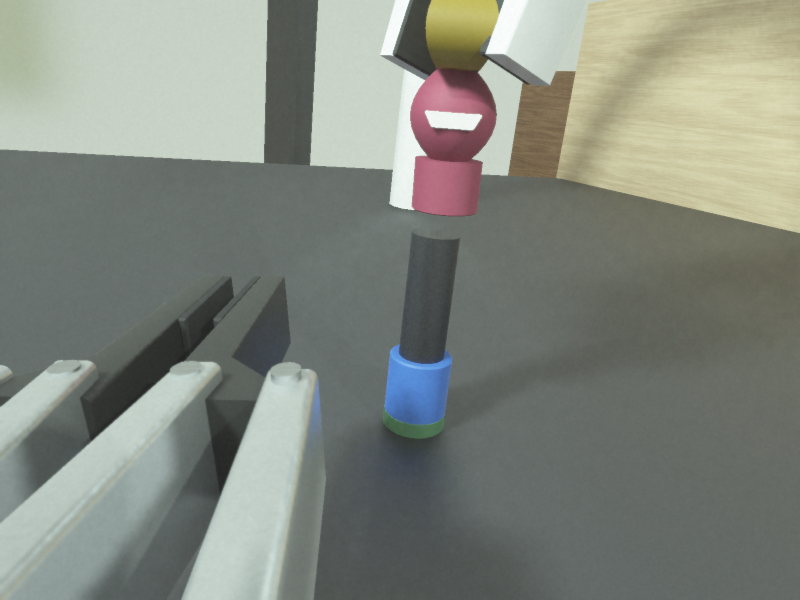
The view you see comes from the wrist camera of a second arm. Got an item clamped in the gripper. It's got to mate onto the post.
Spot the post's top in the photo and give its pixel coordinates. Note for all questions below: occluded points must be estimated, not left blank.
[436, 233]

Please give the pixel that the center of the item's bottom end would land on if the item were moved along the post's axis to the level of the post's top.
[440, 239]

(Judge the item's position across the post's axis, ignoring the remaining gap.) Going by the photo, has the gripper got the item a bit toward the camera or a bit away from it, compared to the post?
A bit toward the camera, 7.9 mm.

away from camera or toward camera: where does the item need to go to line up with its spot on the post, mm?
away from camera, 7.9 mm

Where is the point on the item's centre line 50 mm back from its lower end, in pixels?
[461, 23]

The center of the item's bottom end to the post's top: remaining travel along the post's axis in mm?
9.1 mm

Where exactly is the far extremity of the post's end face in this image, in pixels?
[436, 228]

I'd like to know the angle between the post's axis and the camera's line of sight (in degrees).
78.2 deg

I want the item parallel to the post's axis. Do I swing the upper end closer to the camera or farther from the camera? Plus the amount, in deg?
farther, 1.4 deg

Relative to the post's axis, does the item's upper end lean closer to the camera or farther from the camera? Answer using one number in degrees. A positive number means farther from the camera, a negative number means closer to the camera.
-1.4

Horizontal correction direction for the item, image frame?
left

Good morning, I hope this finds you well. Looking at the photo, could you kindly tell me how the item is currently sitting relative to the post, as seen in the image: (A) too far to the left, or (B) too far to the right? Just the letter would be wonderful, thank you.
B

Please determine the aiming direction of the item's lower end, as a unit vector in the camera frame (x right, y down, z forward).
[-0.07, 0.94, 0.33]

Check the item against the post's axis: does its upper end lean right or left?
left

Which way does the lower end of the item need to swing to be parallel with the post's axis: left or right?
left

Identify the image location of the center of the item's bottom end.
[444, 209]
